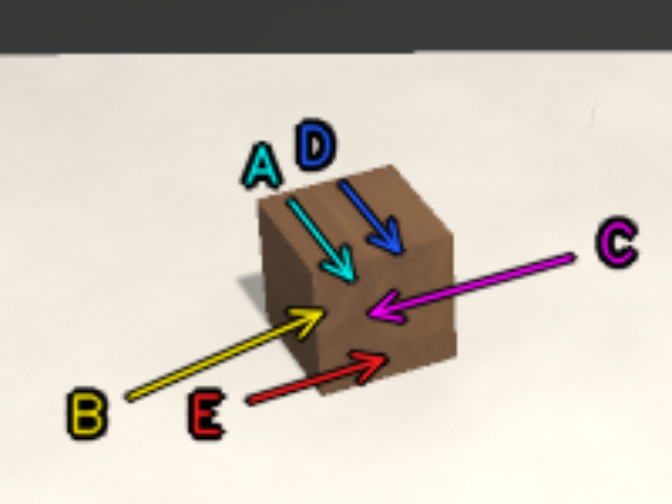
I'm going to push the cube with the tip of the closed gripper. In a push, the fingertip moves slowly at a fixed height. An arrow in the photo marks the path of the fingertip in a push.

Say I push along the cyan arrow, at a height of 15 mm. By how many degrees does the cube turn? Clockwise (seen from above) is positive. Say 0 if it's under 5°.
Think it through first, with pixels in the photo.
The push goes from (291, 201) to (350, 277).
In the photo, it goes mostly down.
The center of mass is at (357, 278). Projected to the push's height, it's at (357, 286).
The push's line passes through the center of mass.
Pushing down, through the center of mass, slides it with almost no turn.
Answer: 0
